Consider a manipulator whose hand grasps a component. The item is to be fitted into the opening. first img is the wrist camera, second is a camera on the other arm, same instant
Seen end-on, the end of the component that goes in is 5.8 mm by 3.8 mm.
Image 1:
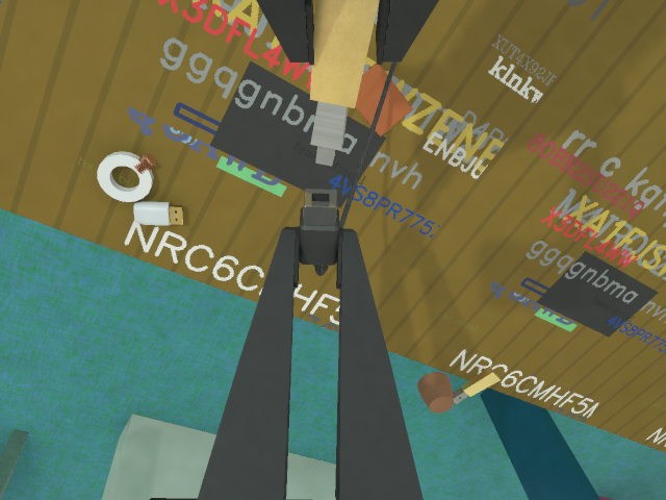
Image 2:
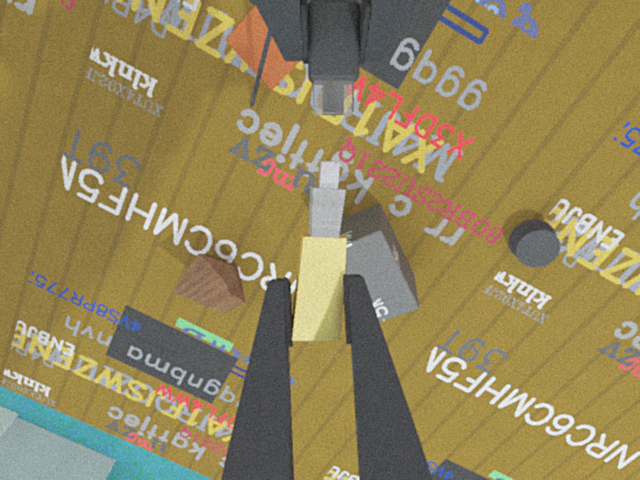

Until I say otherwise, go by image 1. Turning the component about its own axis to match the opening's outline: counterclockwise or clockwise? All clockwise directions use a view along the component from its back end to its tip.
Counterclockwise

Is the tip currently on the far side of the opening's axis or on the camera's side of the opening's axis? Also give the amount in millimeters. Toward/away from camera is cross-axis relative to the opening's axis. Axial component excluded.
Far side, 2.2 mm

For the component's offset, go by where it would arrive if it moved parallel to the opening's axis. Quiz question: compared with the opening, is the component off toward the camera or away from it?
Away from it

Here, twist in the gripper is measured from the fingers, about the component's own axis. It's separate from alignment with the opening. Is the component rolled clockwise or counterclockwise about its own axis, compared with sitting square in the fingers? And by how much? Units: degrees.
Clockwise, 9 degrees

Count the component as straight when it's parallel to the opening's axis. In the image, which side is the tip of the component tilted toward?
Left

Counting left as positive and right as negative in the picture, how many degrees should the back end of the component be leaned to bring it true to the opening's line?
5°

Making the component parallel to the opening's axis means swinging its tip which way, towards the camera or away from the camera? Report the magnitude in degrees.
0 degrees

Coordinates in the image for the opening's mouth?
(320, 197)

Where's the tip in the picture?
(324, 161)

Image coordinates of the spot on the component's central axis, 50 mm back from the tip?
(346, 11)

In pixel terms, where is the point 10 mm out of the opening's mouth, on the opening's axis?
(321, 175)

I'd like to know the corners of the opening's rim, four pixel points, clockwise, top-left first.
(311, 193), (329, 193), (329, 201), (311, 201)

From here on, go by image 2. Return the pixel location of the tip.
(329, 161)

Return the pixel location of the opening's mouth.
(332, 114)

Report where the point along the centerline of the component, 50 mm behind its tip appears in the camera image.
(317, 311)

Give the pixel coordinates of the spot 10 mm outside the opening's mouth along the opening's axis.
(332, 147)

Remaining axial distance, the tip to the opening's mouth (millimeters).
14.3 mm

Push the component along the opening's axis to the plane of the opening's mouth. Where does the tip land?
(329, 114)

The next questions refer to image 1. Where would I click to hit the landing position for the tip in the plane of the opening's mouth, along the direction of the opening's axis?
(323, 193)

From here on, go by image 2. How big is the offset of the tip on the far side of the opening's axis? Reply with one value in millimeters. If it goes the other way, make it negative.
2.1

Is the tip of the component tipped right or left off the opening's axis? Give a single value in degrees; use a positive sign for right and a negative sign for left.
5
